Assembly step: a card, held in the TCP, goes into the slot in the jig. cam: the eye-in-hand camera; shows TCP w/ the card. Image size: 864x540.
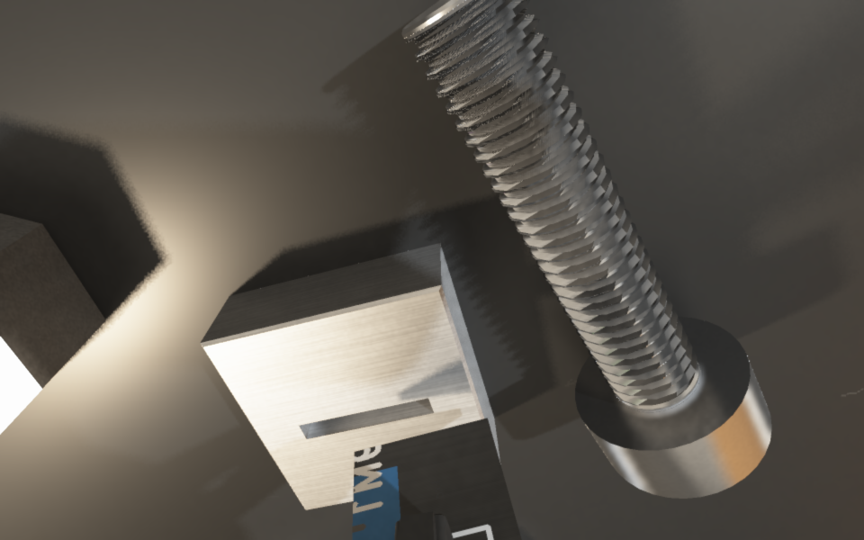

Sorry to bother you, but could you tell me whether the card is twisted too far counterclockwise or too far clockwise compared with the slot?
Clockwise

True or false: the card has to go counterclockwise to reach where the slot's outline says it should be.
True.

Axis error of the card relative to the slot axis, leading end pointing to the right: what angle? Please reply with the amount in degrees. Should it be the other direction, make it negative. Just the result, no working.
-6

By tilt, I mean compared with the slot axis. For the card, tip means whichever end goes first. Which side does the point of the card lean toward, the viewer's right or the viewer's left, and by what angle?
The viewer's left, 6°

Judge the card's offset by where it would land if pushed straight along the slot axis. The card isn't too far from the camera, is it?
No, it isn't.

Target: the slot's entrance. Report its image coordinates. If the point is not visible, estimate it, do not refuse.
[365, 419]

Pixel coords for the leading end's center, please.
[422, 438]

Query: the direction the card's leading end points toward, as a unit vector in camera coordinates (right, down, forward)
[-0.11, -0.48, 0.87]

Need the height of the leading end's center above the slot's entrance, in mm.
7.0

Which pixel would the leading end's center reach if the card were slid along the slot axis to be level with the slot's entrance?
[422, 409]
